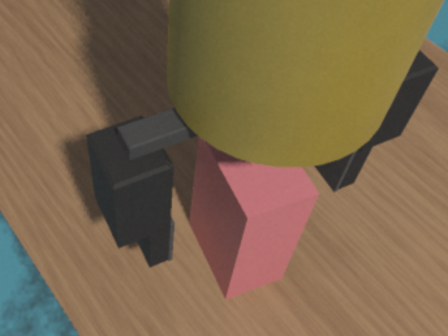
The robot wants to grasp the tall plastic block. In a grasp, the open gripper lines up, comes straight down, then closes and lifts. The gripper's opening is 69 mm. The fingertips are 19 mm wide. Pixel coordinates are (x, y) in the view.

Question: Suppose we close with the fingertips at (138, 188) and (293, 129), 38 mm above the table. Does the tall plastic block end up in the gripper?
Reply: Yes.
